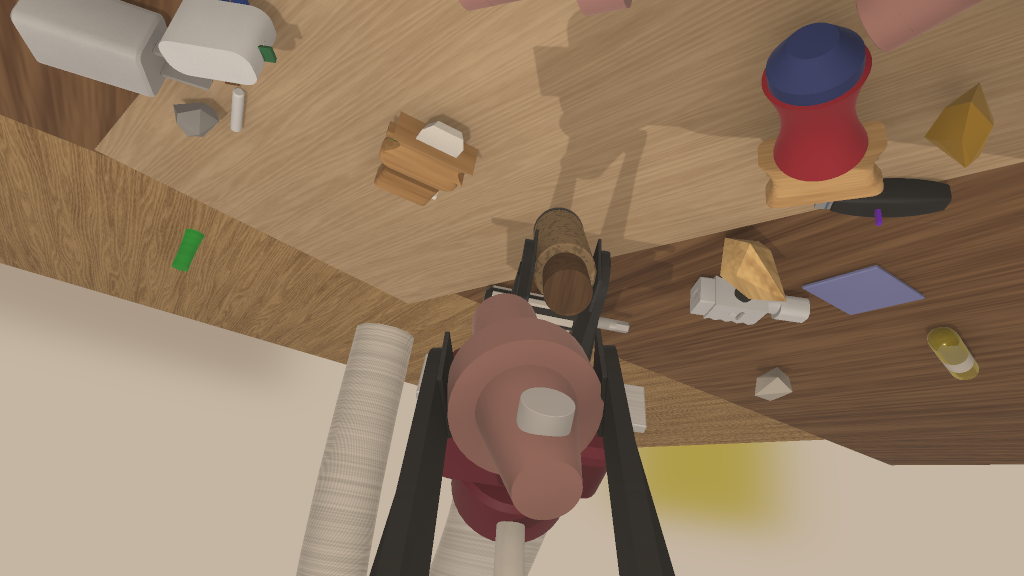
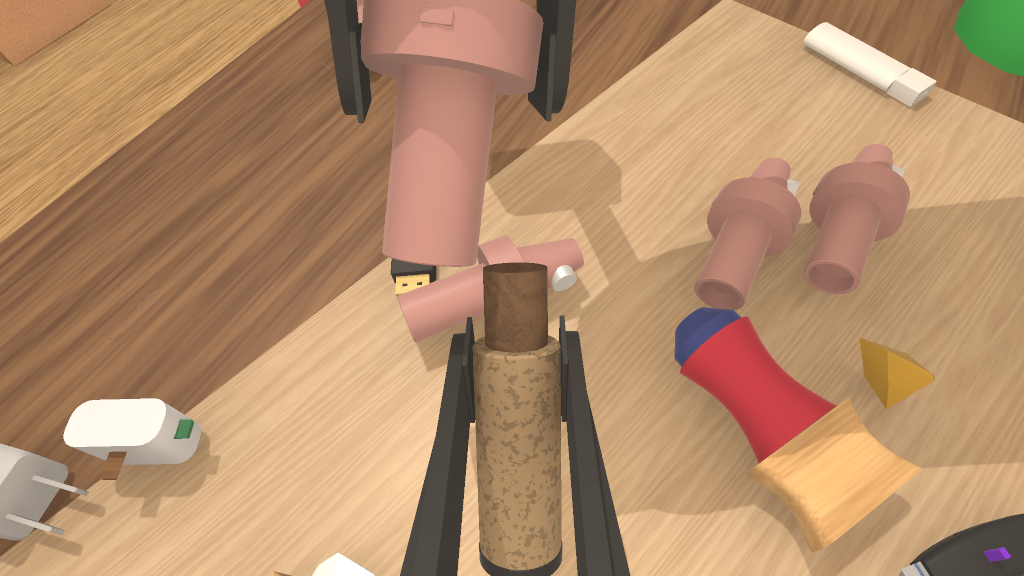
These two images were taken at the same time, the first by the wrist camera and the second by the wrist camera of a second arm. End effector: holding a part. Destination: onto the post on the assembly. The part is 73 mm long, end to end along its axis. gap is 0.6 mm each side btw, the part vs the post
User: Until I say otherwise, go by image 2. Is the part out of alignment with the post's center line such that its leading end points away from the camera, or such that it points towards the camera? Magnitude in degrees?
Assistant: Towards, 1°
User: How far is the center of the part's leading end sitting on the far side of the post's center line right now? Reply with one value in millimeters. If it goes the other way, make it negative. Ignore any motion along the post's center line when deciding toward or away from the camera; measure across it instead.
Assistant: -9
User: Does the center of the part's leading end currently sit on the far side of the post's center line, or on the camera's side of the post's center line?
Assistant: Camera's side
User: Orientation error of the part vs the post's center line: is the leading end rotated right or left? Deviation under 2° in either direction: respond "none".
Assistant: Left
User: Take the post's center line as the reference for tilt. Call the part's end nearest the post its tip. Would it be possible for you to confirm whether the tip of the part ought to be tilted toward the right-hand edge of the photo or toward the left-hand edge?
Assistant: It ought to be tilted toward the right-hand edge.
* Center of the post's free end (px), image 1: (568, 292)
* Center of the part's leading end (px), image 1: (504, 323)
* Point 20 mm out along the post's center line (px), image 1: (572, 319)
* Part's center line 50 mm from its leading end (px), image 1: (528, 417)
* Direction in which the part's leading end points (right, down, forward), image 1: [-0.11, -0.33, 0.94]
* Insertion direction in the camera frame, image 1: [0.04, -0.34, 0.94]
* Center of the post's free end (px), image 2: (515, 267)
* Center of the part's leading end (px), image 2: (429, 258)
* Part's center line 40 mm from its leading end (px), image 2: (451, 53)
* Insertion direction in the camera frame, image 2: [0.02, 0.98, 0.20]
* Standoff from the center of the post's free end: 4 mm
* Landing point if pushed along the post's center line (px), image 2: (430, 277)
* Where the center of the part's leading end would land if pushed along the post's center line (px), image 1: (504, 318)
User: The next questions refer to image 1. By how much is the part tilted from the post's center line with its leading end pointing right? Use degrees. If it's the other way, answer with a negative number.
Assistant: -9
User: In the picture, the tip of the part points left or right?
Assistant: left
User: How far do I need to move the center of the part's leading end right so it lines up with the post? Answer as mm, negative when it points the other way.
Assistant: 19
